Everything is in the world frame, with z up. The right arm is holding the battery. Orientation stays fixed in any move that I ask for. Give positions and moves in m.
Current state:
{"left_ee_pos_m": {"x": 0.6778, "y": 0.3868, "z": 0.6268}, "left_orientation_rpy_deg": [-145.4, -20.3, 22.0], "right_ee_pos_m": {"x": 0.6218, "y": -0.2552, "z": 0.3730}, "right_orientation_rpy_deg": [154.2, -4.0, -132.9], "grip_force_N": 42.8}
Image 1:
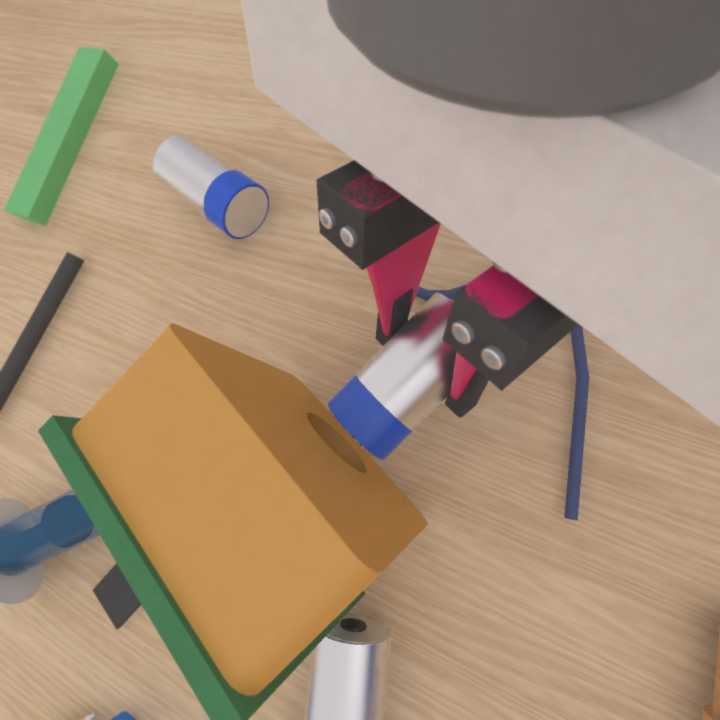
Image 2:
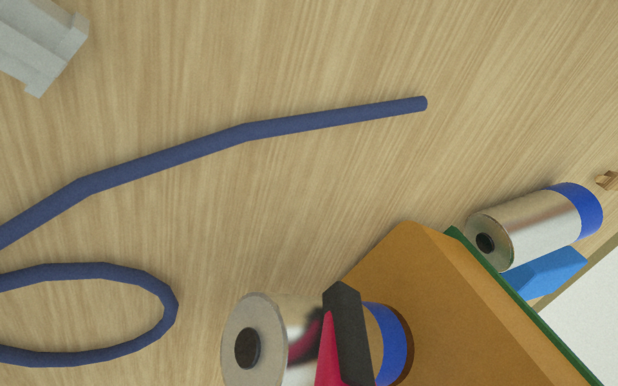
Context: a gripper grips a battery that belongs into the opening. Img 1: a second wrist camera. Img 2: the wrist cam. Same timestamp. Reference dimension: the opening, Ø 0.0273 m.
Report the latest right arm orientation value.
[154.2, -4.0, -132.9]
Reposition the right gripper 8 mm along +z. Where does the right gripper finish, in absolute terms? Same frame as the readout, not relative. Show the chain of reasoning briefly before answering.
Now at {"x": 0.6218, "y": -0.2552, "z": 0.3730}
Move by {"x": 0.0000, "y": 0.0000, "z": 0.0080}
x: 0.6218 + 0.0000 = 0.6218
y: -0.2552 + 0.0000 = -0.2552
z: 0.3730 + 0.0080 = 0.3810
So: {"x": 0.6218, "y": -0.2552, "z": 0.3810}
